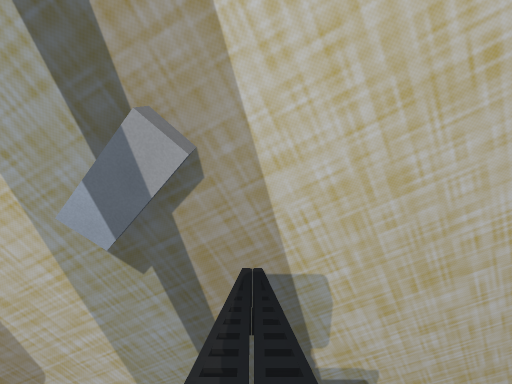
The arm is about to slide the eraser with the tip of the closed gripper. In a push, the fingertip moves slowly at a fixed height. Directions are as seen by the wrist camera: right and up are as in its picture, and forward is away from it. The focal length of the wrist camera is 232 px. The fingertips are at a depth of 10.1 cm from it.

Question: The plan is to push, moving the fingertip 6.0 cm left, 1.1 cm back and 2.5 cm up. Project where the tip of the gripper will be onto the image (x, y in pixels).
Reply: (97, 224)

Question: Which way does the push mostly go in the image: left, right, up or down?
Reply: left

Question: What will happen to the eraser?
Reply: It slides, and turns clockwise by about 30° (seen from above).
